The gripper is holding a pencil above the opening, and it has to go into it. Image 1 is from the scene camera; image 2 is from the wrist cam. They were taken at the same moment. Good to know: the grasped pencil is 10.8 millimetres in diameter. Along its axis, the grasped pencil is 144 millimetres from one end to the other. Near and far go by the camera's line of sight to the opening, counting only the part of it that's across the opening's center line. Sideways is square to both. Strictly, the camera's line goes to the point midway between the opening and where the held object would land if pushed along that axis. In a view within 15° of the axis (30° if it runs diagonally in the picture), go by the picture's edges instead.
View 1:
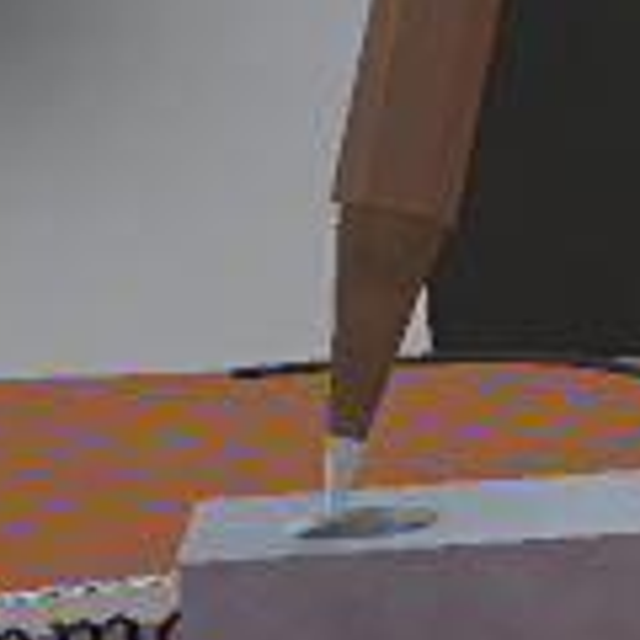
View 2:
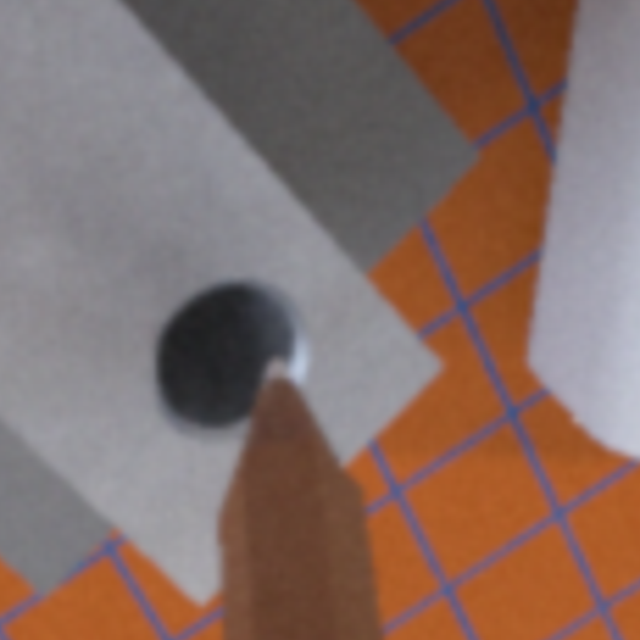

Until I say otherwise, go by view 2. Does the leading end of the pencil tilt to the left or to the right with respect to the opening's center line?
Right
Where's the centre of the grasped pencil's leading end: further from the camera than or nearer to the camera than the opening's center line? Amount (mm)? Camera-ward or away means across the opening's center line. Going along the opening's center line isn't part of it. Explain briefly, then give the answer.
View 2: leading end at [276, 364], opening at [229, 362]
View 1: leading end at [330, 515], opening at [361, 523]
Let g be the gap along the axis, d the offset away from view 2's camera, and s the offset to the right in view 2
s ≈ 2.7 mm
In view 2 it looks 2.5 mm out along the axis: 0.54 g + 0.84 d - 0.01 s = 2.5
In view 1 it looks 0.8 mm out along the axis: 0.98 g + 0.02 d - 0.18 s = 0.8
Solving: g = 1.3 mm, d = 2.2 mm
=> Further, 2.2 mm
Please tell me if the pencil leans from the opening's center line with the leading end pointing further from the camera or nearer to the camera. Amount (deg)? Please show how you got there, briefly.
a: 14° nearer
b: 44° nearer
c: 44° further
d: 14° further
Leading end at [276, 364]
30 mm back along its center line: [292, 530]
If it were straight, that would be at [423, 546]
The difference has a component of 83.8 px nearer to the camera
At about 11.39 px/mm, that's 83.8 / 11.39 = 7.4 mm
Its rear end leans asin(7.4 / 30) = 14° that way, so its leading end points further from the camera
=> d
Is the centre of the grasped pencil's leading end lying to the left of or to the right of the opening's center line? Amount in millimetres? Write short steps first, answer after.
Leading end at [276, 364], opening at [229, 362]
Gap along the axis ≈ 1.3 mm
Pushed straight in, it lands at [271, 357]
Its miss has a component of 35.8 px to the right
Scale that way ≈ 13.06 px/mm
Offset = 35.8 / 13.06 = 2.7 mm
=> Right, 2.7 mm
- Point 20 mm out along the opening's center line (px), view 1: [345, 284]
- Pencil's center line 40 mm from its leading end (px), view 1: [426, 45]
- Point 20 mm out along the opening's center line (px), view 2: [321, 479]
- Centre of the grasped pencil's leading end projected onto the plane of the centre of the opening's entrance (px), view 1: [331, 530]
